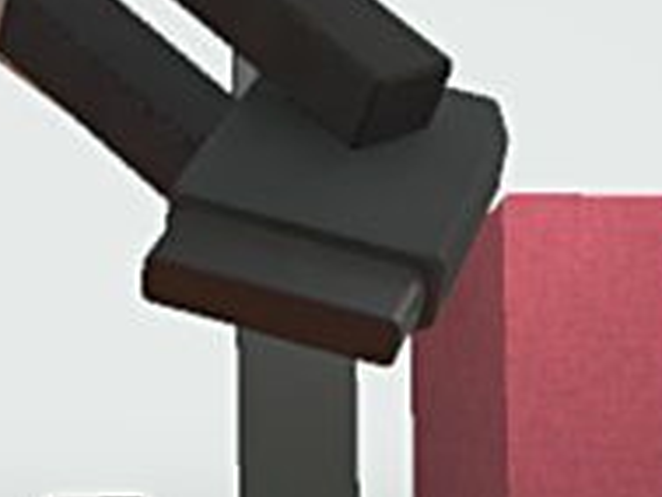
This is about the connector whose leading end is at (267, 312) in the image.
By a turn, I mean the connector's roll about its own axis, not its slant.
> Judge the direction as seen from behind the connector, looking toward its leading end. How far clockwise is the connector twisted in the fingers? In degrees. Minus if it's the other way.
12
